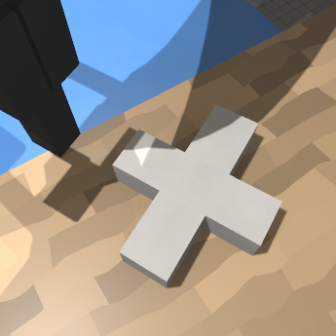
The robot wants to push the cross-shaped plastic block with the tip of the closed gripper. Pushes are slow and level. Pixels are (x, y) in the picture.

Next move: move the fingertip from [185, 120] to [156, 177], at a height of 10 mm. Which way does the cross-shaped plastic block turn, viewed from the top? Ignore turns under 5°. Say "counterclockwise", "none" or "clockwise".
counterclockwise
